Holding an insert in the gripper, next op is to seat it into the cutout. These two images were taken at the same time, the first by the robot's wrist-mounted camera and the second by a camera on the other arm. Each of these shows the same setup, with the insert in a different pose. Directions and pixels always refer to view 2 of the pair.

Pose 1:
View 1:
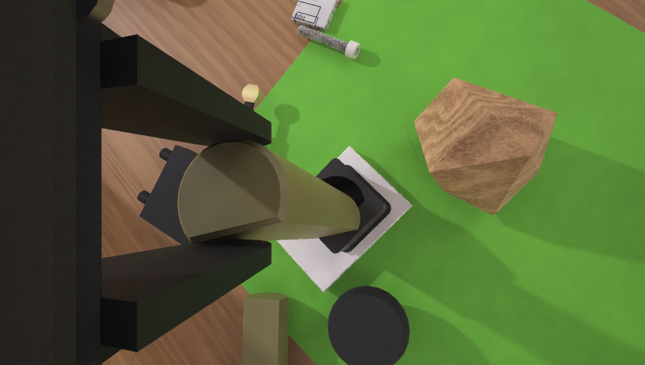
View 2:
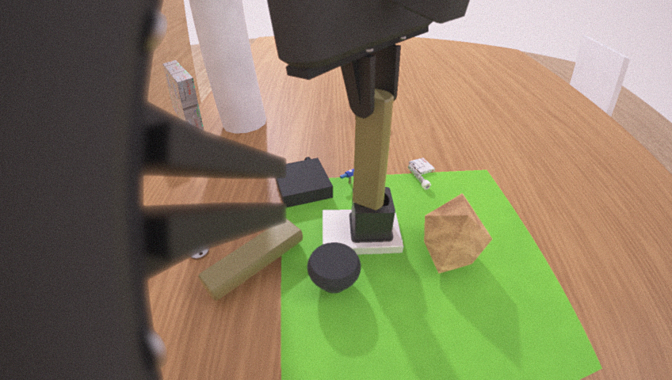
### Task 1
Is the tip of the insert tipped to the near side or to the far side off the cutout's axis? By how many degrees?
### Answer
near side, 2°
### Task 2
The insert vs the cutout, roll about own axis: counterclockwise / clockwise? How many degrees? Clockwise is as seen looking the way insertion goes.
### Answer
clockwise, 32°
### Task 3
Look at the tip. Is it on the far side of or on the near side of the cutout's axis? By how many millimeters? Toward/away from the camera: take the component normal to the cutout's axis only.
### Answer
near side, 4.7 mm
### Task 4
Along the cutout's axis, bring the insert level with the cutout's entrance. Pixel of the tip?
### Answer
x=367, y=202
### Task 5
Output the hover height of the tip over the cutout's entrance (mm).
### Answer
0.6 mm

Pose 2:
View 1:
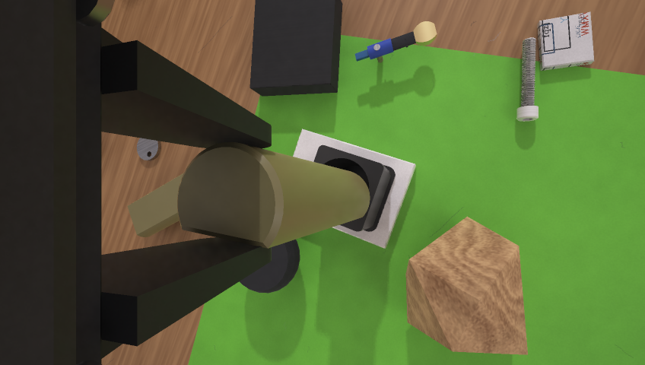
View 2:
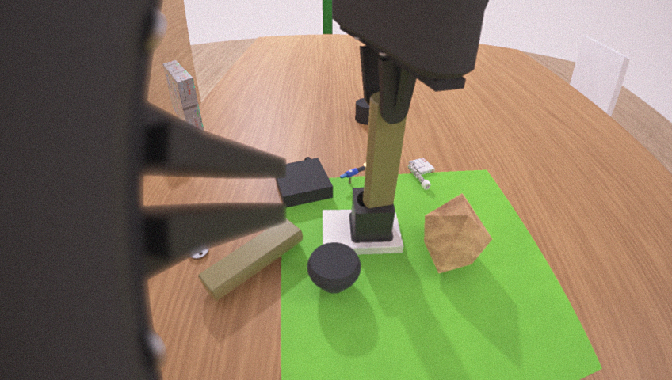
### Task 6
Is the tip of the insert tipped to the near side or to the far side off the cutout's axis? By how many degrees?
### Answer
far side, 3°
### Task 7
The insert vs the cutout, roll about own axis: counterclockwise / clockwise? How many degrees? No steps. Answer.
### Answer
counterclockwise, 11°
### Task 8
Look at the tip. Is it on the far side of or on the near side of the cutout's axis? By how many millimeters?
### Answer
near side, 3.3 mm
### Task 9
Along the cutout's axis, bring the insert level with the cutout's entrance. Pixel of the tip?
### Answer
x=378, y=202
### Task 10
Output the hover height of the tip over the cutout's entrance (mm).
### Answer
1.5 mm

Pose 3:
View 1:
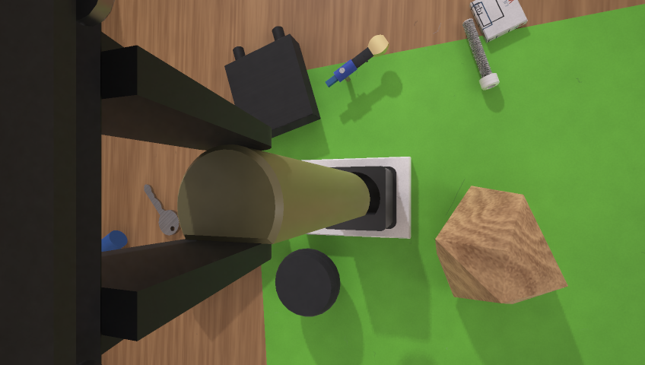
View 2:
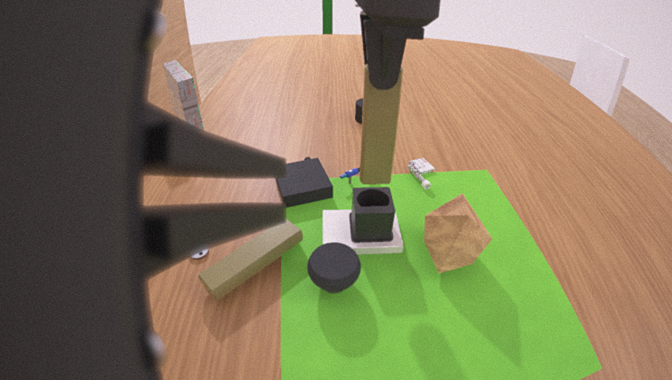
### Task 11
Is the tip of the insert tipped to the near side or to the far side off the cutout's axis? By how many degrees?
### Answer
0°
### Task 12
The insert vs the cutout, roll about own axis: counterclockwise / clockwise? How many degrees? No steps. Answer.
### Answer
0°
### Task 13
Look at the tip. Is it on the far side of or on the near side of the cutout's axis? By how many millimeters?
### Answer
0.0 mm
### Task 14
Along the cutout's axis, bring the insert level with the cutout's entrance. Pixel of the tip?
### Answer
x=373, y=199
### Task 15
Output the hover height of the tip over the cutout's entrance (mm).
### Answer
20.9 mm
